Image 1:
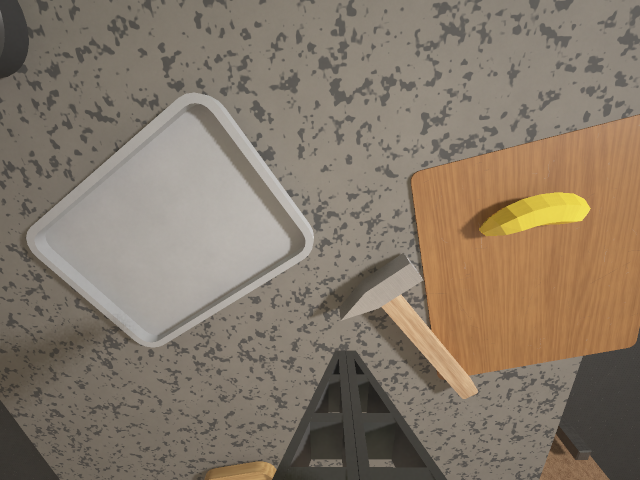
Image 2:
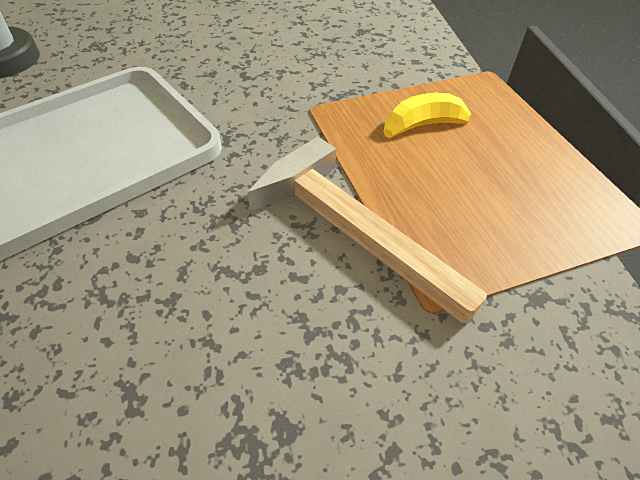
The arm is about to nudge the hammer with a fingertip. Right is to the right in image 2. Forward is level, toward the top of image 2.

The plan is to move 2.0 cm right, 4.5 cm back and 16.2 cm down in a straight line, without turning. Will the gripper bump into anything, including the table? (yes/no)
no
